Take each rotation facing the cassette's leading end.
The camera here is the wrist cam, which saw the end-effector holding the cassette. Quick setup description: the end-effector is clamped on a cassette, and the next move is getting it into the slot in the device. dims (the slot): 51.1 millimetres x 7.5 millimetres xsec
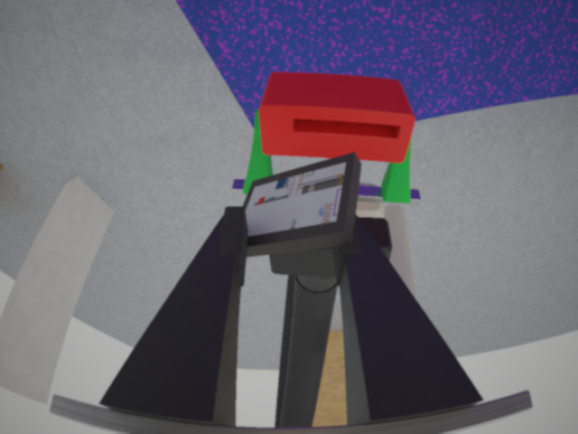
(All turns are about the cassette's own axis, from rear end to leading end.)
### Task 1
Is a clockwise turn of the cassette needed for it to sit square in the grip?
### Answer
No
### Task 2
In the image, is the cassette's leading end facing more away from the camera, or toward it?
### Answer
Away
